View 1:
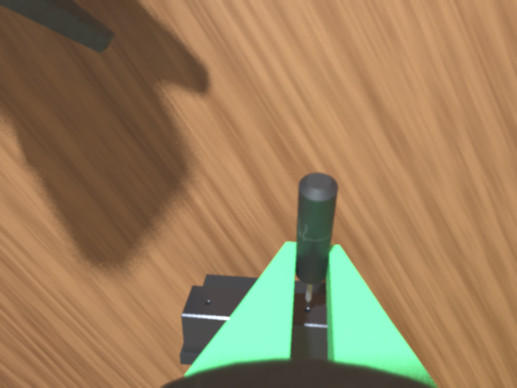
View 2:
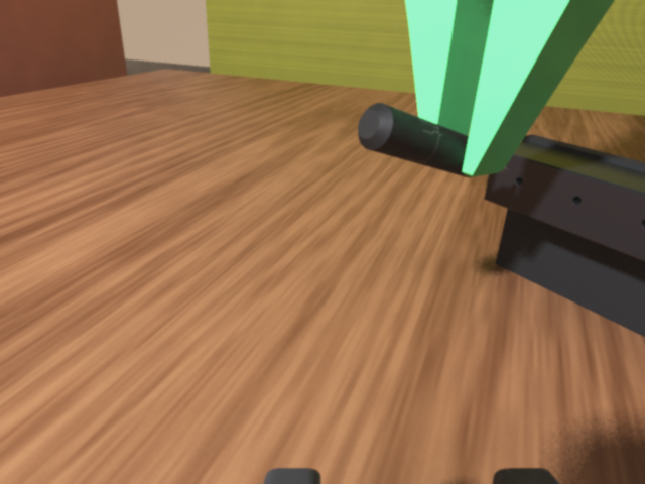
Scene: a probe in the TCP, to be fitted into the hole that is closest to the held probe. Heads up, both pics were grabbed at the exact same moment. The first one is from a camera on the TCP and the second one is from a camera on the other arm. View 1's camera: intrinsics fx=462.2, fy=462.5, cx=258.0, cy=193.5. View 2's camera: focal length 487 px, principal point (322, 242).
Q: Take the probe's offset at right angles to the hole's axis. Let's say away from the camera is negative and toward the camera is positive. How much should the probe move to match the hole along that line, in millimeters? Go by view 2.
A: -2.7 mm
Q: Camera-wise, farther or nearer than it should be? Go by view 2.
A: Nearer
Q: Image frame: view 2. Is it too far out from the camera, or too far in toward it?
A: Too far in toward the camera, 2.7 mm.
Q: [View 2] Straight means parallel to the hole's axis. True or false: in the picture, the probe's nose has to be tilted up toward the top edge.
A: True
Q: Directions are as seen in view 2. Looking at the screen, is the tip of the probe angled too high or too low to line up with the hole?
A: Too low
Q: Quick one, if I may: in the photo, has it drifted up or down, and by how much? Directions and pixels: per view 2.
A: Up, 4.0 mm
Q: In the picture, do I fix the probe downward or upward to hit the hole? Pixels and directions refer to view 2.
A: Fix it downward in the picture.
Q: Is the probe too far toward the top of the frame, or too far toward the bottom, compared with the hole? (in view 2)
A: Too far toward the top
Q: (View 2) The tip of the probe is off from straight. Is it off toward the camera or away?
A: away
